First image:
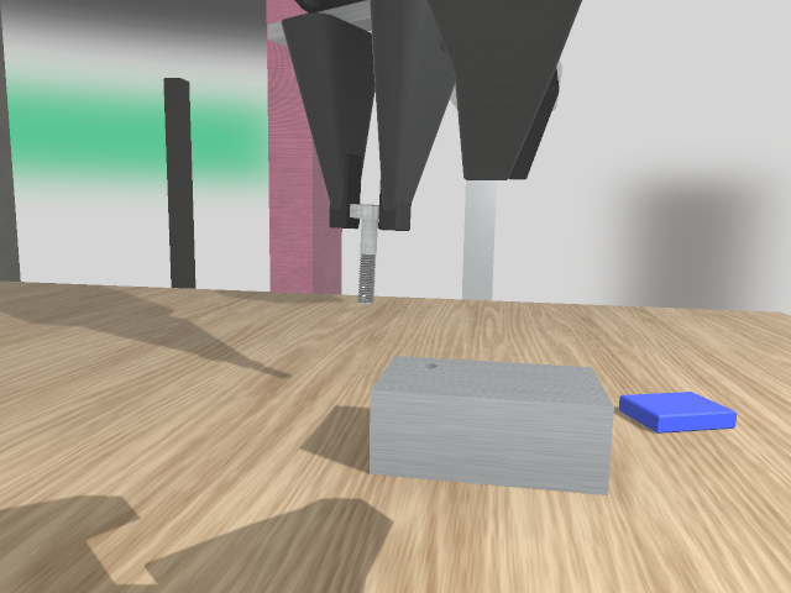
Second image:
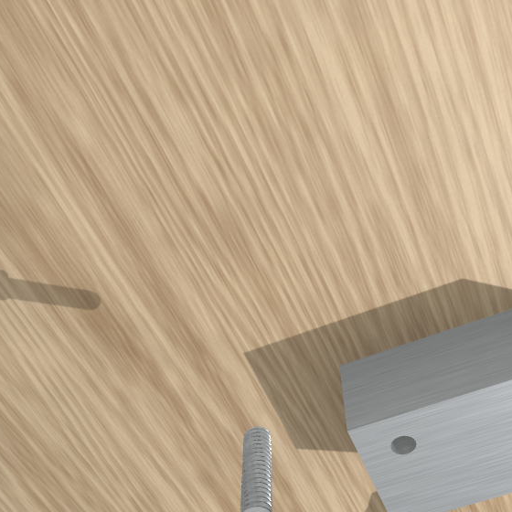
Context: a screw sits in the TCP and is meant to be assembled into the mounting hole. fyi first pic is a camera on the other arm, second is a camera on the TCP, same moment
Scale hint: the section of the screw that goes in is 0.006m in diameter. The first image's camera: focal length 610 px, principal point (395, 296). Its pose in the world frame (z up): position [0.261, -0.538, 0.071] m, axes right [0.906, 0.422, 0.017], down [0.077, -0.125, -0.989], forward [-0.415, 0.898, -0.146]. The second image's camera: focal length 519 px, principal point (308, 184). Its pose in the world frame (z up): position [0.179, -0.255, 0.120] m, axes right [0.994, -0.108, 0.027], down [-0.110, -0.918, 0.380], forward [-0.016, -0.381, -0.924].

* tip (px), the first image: (365, 303)
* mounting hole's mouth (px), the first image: (426, 365)
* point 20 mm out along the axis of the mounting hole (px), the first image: (428, 301)
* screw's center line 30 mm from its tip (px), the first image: (370, 219)
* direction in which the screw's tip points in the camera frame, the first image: [-0.06, 0.98, 0.18]
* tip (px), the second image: (257, 436)
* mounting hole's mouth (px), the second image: (403, 445)
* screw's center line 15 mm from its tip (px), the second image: (256, 502)
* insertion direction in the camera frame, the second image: [-0.03, -0.38, 0.92]
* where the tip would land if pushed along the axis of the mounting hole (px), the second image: (260, 389)
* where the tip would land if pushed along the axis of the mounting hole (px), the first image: (365, 339)
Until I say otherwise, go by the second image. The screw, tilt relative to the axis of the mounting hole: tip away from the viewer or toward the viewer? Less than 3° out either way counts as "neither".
neither
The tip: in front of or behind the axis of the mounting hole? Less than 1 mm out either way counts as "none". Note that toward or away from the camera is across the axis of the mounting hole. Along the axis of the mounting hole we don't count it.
in front
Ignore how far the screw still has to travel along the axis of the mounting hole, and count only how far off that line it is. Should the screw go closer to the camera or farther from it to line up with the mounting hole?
Farther
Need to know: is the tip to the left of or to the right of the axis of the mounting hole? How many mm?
left, 33.7 mm
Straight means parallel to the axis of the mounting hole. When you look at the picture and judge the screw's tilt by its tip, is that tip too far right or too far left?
The tip is too far left.
